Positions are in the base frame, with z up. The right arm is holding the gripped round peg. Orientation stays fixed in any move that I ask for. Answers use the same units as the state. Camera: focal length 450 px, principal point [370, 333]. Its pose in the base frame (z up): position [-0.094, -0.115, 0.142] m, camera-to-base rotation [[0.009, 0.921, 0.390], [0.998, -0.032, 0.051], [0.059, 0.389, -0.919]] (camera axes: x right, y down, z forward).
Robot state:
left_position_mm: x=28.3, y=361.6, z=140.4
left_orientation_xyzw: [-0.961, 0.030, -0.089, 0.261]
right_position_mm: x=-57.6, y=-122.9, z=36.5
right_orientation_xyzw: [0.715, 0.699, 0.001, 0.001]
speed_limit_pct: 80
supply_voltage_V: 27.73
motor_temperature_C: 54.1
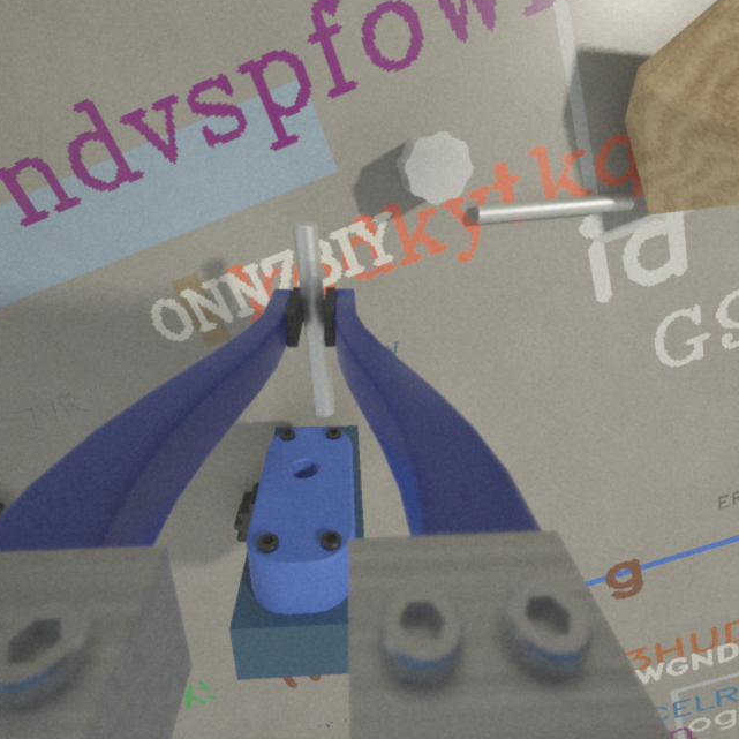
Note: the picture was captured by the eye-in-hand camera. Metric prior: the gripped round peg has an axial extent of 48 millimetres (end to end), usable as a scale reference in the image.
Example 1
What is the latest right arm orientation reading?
[0.715, 0.699, 0.001, 0.001]
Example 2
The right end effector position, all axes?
x=-57.6, y=-122.9, z=36.5
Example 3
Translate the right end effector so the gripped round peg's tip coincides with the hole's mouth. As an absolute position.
x=-39.8, y=-129.4, z=36.5
